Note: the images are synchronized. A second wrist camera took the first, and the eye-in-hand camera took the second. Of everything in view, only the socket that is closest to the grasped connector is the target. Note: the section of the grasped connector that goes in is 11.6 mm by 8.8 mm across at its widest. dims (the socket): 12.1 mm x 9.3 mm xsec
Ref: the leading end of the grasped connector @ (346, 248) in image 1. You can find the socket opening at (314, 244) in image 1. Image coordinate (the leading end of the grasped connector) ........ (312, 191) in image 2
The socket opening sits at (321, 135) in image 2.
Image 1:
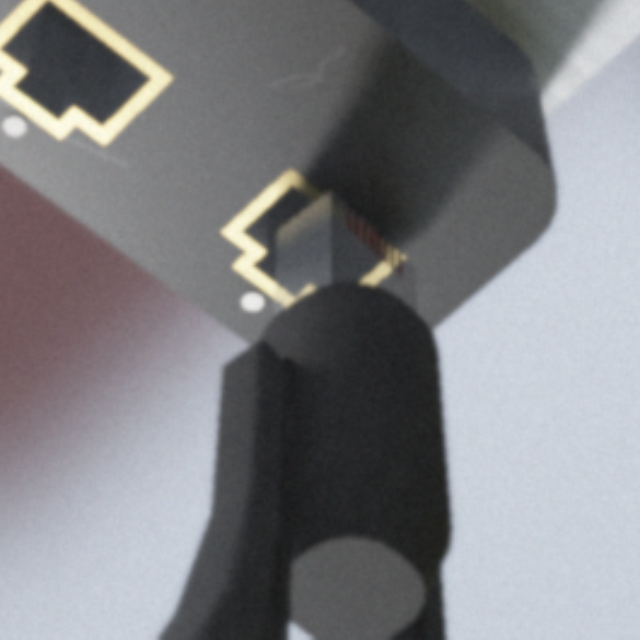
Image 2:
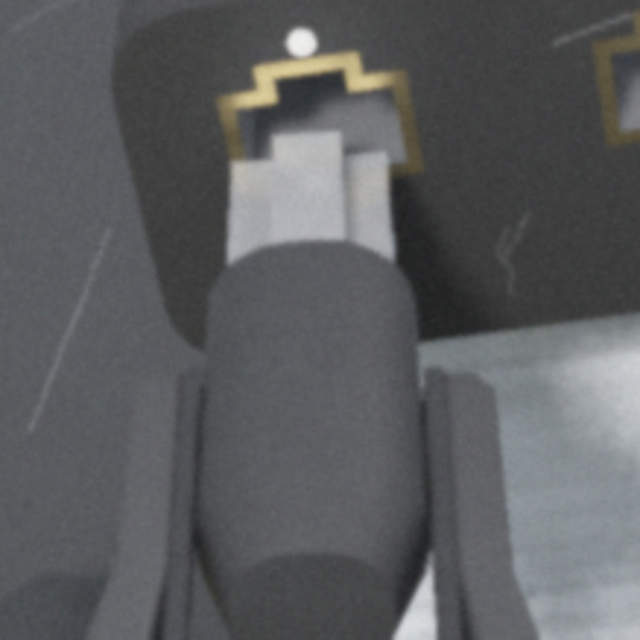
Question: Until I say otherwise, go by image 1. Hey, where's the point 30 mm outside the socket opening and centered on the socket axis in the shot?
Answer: (310, 465)

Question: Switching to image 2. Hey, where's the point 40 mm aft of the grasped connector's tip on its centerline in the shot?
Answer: (312, 583)

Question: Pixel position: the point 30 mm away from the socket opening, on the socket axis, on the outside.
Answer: (322, 400)

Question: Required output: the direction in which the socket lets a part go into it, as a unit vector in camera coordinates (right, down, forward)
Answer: [0.00, -0.43, 0.90]

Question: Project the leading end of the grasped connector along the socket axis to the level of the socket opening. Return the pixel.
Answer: (312, 170)

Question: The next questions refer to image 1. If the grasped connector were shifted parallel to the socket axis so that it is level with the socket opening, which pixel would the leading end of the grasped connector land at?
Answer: (346, 231)

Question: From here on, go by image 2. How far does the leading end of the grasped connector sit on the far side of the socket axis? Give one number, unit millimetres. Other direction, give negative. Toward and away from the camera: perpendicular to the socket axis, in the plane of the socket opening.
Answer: 3.3

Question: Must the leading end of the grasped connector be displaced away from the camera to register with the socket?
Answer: no

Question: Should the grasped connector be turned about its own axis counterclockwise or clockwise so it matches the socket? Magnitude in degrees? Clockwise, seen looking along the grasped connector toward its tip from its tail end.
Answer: counterclockwise, 5 degrees

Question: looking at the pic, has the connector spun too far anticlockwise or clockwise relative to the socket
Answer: clockwise

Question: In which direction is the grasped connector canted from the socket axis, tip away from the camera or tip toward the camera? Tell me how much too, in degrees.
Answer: 0 degrees

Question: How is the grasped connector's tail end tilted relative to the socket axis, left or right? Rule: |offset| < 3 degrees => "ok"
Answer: ok

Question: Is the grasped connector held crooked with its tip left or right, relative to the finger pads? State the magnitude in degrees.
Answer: 0 degrees

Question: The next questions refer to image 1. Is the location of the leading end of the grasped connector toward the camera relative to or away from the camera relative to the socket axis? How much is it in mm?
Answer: toward, 1.5 mm

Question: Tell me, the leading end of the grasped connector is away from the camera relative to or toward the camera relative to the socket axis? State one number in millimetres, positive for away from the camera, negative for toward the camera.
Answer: -1.5
